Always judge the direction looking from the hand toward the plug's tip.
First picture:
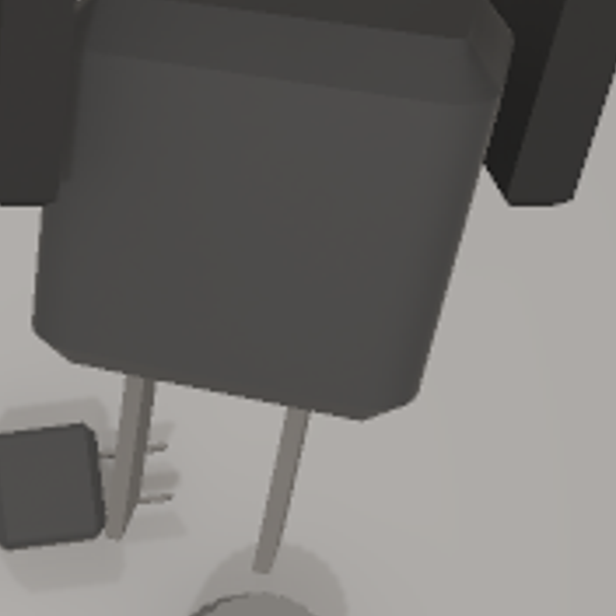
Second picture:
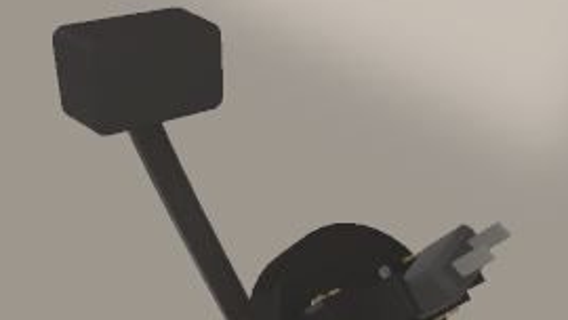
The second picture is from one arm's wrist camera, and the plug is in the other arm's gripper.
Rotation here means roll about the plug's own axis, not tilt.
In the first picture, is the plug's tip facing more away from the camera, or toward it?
Away
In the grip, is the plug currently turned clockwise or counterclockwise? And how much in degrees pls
Clockwise, 21 degrees
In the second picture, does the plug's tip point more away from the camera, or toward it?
Toward
